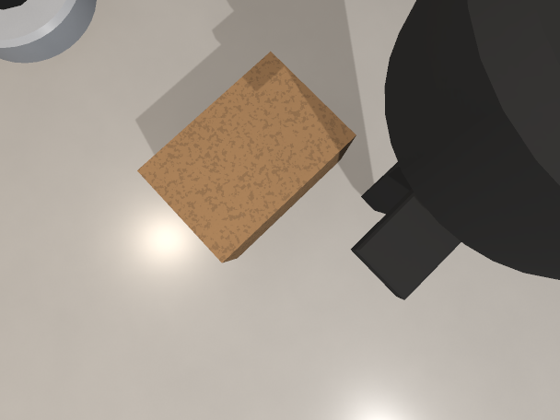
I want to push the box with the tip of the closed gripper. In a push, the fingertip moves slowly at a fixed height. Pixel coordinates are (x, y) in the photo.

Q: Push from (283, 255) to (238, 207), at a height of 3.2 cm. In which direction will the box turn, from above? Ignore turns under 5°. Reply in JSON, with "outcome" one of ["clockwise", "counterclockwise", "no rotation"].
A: {"outcome": "clockwise"}
